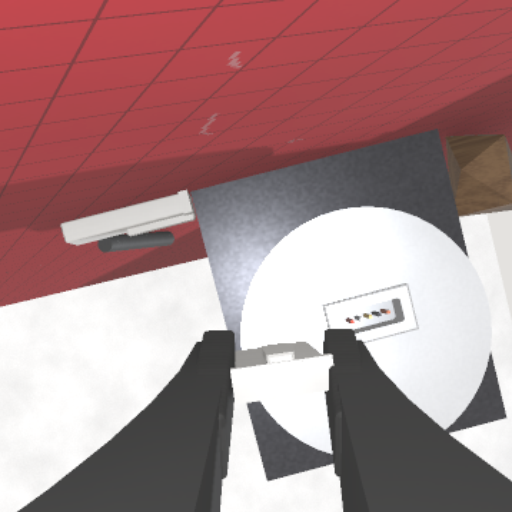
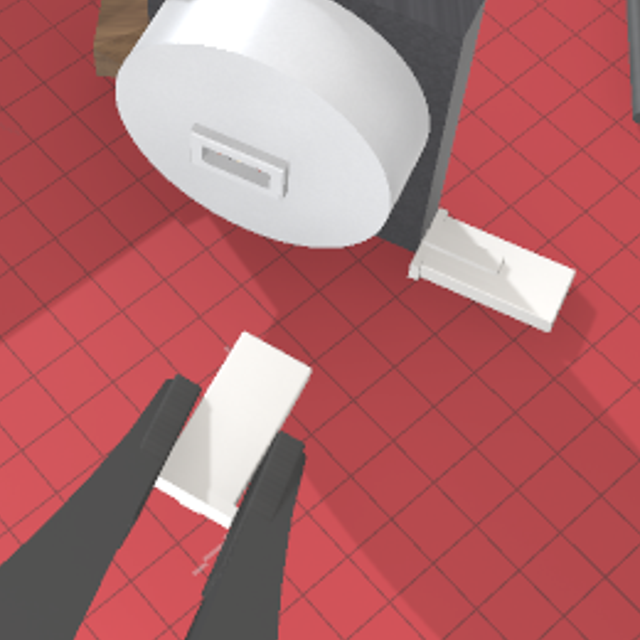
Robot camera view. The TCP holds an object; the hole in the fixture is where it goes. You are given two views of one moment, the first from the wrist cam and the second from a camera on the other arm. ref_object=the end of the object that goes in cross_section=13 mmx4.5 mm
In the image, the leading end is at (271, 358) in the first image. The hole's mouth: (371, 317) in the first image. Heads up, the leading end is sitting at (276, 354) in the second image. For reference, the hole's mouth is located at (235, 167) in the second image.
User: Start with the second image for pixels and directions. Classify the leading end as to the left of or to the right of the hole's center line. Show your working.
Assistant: Leading end at (276, 354), hole at (235, 167)
Gap along the axis ≈ 30.1 mm
Pushed straight in, it lands at (350, 215)
Its miss has a component of 123.7 px to the right
Scale that way ≈ 5.68 px/mm
Offset = 123.7 / 5.68 = 21.8 mm
=> right
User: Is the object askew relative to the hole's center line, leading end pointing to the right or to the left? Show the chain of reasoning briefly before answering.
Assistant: Leading end at (276, 354)
20 mm back along its center line: (218, 452)
If it were straight, that would be at (222, 455)
The difference has a component of 5.0 px to the left
At about 6.31 px/mm, that's 5.0 / 6.31 = 0.8 mm
Its rear end leans asin(0.8 / 20) = 2° that way, so its leading end points to the right
=> right
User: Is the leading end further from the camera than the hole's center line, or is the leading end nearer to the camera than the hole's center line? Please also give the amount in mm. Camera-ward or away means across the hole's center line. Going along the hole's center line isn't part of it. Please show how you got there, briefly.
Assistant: Leading end at (276, 354), hole at (235, 167)
Gap along the axis ≈ 30.1 mm
Pushed straight in, it lands at (350, 215)
Its miss has a component of 14.9 px nearer to the camera
Scale that way ≈ 2.82 px/mm
Offset = 14.9 / 2.82 = 5.3 mm
=> 5.3 mm nearer
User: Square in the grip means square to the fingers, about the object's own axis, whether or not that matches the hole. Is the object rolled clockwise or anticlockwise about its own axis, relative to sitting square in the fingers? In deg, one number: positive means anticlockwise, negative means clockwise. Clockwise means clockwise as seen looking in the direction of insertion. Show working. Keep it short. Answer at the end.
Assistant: Across its leading end, its midline runs from (242, 335) to (311, 373)
Square in the fingers, that would run from (243, 333) to (309, 375)
So it's rolled about 7° anticlockwise
=> 7
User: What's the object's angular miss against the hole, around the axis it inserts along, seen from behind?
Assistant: 6 degrees clockwise
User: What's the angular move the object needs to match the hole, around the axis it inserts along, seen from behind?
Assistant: 6 degrees counterclockwise
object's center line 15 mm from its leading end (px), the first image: (277, 368)
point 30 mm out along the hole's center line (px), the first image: (394, 324)
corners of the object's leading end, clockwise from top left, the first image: (232, 351), (306, 340), (310, 365), (236, 376)
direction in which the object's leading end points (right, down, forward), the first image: [-0.09, -0.08, 0.99]
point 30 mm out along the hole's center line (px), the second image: (156, 300)
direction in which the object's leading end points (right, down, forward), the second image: [0.48, -0.72, 0.51]
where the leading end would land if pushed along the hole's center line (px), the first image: (268, 345)
